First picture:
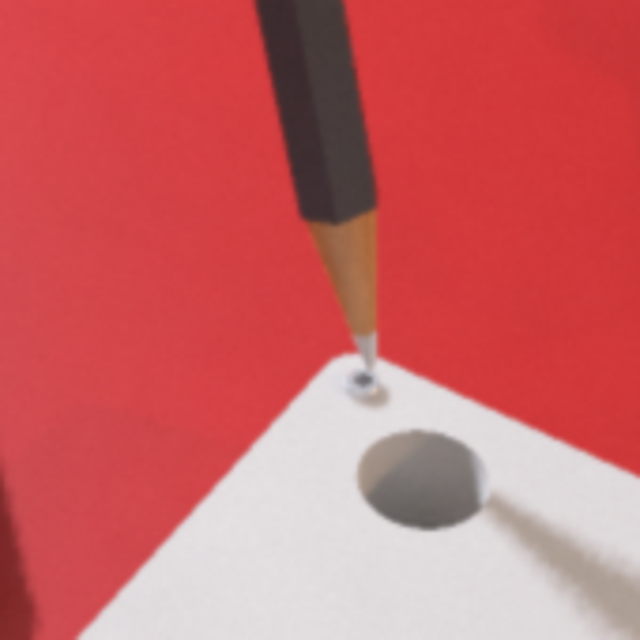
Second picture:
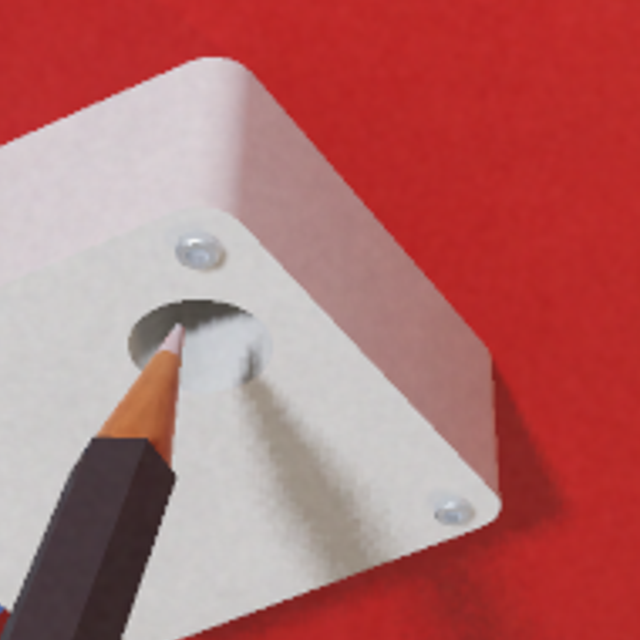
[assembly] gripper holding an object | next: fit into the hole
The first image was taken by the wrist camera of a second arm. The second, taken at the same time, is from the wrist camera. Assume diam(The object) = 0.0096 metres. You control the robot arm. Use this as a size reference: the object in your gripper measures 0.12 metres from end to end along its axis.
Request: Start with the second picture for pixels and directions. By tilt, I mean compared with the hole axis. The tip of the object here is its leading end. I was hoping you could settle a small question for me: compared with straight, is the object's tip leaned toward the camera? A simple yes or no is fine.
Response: No
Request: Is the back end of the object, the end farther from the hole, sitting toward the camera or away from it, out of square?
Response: Toward the camera
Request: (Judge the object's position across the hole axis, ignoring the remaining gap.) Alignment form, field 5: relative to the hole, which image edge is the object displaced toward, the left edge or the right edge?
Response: Left edge
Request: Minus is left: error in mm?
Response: -2 mm
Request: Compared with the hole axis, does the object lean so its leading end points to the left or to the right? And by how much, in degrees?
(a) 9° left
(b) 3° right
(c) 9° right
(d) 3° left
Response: c
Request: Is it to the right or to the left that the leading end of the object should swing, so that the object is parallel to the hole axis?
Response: Left
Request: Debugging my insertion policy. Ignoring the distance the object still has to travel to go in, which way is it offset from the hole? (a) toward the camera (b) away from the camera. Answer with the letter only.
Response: a
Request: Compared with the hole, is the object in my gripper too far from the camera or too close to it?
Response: It's too close to the camera.
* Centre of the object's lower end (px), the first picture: [371, 369]
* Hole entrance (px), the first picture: [423, 478]
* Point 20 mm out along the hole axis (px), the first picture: [441, 351]
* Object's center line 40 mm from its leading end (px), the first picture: [309, 48]
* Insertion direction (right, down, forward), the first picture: [-0.04, 0.69, 0.72]
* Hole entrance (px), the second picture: [201, 346]
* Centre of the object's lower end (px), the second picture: [179, 328]
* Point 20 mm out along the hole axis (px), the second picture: [186, 502]
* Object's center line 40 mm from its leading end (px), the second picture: [68, 619]
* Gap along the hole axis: 7 mm
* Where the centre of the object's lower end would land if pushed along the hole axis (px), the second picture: [185, 273]
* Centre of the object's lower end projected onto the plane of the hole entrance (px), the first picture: [366, 414]
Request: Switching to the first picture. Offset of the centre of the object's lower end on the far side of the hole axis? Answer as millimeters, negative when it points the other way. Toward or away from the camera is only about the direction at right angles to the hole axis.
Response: 9
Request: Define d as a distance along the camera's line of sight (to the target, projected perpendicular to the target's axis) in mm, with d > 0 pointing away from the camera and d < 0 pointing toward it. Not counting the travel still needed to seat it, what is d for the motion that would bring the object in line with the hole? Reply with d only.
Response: -9
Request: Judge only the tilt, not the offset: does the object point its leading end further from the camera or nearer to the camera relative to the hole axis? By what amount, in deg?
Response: Nearer, 7°
